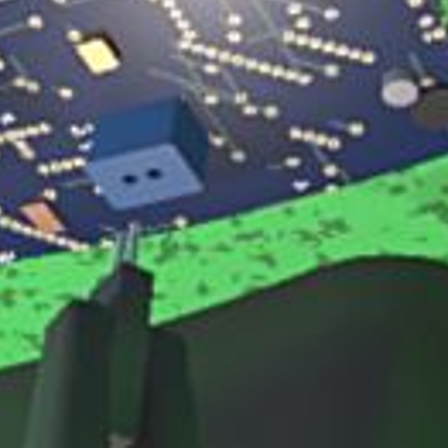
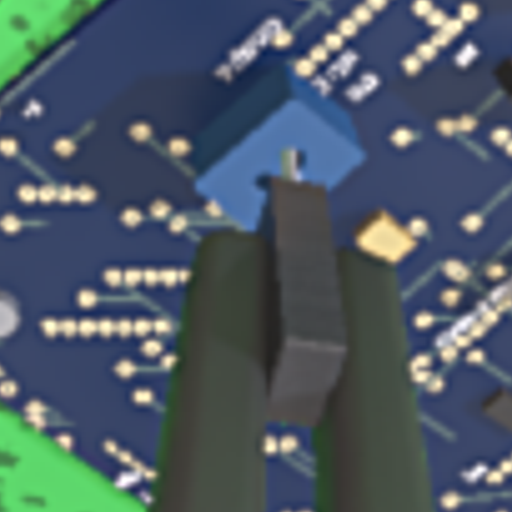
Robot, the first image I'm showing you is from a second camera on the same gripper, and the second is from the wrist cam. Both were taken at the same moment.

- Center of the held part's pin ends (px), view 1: [128, 232]
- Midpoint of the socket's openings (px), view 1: [142, 177]
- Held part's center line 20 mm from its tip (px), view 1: [112, 351]
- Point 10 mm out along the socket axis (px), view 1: [129, 233]
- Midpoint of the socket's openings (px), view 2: [279, 171]
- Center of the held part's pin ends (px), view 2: [282, 170]
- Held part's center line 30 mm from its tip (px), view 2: [299, 353]
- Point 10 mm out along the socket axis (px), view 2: [291, 218]
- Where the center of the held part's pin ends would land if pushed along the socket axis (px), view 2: [274, 139]
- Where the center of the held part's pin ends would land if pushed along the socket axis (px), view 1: [137, 194]

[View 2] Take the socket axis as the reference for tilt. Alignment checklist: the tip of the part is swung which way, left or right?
right

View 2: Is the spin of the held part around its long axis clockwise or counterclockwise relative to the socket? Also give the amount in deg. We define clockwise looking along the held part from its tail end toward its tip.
Counterclockwise, 32 degrees

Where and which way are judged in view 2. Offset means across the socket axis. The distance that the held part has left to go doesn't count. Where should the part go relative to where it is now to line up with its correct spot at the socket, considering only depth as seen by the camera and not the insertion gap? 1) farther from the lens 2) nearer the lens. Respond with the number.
1

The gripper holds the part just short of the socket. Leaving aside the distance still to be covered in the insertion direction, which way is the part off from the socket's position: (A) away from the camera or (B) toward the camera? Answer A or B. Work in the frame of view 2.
B

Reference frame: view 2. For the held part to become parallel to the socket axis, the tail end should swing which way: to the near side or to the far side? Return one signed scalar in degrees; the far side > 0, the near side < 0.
-3
